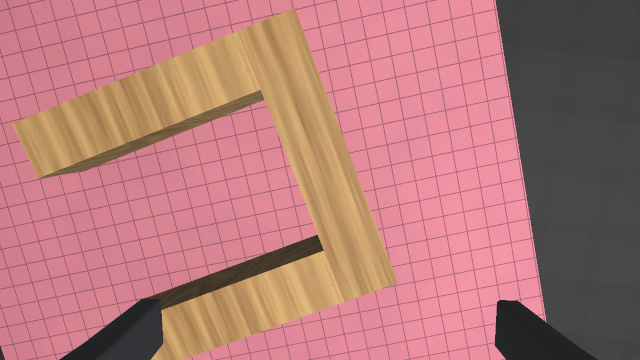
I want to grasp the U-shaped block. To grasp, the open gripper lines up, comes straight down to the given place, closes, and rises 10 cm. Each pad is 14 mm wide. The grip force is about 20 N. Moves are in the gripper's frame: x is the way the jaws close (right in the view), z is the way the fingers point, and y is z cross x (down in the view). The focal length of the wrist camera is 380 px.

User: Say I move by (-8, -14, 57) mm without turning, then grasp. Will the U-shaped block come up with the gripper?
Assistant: Yes

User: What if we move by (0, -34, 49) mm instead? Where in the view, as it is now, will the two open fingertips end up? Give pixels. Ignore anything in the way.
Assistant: (210, 183) and (445, 183)

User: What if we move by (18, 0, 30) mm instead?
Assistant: (246, 281) and (508, 282)

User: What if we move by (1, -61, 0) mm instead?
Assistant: (152, 106) and (510, 104)

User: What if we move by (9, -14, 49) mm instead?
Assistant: (232, 230) and (465, 230)

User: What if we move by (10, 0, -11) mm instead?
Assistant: (182, 343) and (554, 345)

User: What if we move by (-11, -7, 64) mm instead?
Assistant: (197, 237) and (408, 237)

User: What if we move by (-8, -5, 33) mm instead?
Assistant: (178, 266) and (435, 266)
